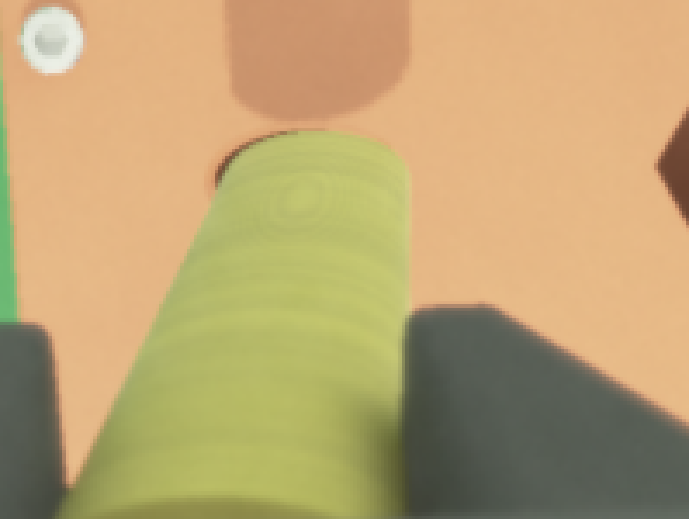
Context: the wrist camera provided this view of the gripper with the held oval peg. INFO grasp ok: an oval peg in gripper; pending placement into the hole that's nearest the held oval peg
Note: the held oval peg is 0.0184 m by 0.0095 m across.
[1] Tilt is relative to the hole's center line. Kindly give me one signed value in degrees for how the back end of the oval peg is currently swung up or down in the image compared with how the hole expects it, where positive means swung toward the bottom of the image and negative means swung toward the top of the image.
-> +9°
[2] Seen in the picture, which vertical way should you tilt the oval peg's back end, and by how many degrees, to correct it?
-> Up, 9°
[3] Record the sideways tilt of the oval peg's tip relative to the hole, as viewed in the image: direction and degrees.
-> Right, 6°
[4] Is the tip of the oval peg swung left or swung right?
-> It's swung right.
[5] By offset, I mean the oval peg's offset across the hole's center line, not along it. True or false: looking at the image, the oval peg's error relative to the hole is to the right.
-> True
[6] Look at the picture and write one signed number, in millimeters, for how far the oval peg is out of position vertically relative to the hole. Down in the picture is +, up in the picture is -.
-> -0.6 mm
